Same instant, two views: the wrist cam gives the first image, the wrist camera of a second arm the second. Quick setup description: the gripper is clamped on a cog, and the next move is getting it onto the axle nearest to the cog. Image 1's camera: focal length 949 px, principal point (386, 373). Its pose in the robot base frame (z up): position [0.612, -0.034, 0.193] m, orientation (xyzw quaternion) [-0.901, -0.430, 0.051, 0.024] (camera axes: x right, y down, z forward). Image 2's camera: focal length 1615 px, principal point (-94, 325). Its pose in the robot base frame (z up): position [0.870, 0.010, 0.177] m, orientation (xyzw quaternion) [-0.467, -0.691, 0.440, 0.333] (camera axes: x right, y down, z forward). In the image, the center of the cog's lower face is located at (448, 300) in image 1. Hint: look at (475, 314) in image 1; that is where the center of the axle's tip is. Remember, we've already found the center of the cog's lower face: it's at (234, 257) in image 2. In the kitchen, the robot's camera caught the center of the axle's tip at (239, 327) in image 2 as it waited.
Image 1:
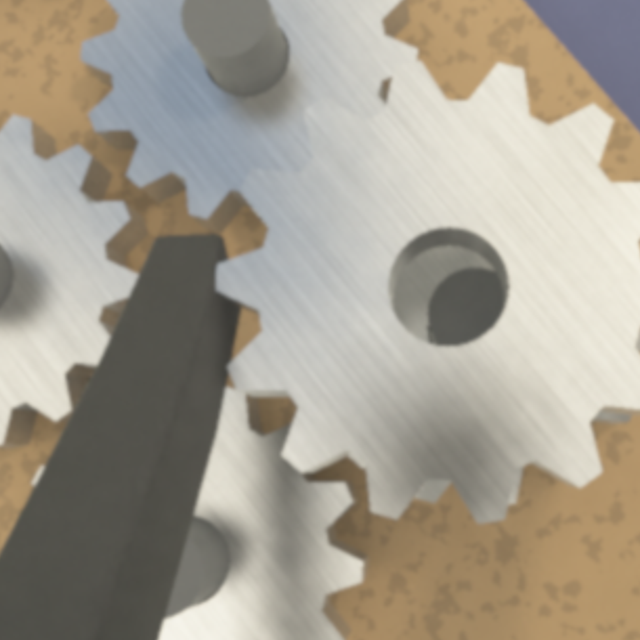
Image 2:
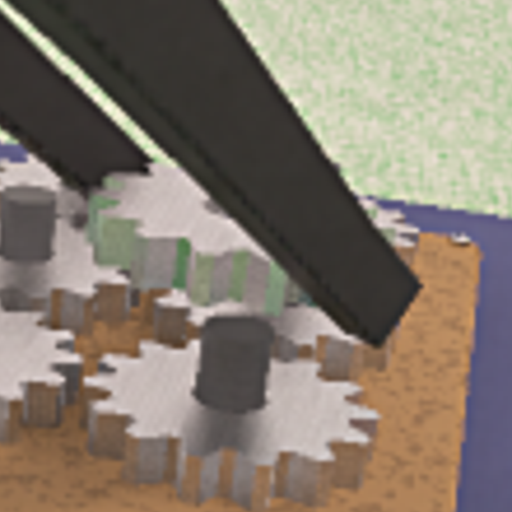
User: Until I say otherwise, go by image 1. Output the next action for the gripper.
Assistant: Shift the cog 3.5 mm to the right. Then slide it straight on.
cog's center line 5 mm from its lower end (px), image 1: (448, 293)
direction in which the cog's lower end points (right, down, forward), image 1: [0.06, 0.10, 0.99]
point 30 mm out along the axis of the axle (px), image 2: (261, 166)
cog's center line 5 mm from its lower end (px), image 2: (238, 230)
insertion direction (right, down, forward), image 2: [-0.05, 0.92, 0.39]
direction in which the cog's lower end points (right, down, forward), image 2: [-0.06, 0.92, 0.39]
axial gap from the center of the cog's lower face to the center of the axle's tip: 12.2 mm
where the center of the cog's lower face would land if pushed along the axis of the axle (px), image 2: (225, 320)
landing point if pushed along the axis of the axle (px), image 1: (448, 315)
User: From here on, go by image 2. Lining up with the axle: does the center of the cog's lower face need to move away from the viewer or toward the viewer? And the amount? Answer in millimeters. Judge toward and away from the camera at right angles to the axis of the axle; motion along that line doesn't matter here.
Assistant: toward, 2.4 mm
